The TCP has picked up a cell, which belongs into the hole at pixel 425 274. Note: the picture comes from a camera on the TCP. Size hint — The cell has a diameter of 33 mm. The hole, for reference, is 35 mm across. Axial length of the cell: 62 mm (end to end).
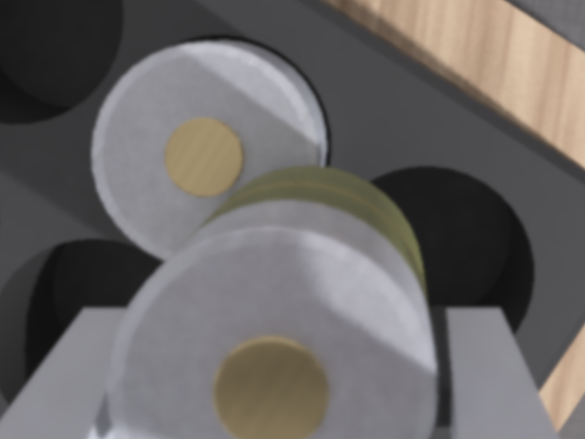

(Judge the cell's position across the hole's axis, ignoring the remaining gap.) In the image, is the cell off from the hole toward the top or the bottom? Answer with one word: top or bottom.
top
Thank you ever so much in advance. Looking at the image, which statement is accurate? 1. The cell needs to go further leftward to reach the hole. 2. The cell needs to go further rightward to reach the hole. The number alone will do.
2
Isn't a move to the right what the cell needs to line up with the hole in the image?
Yes
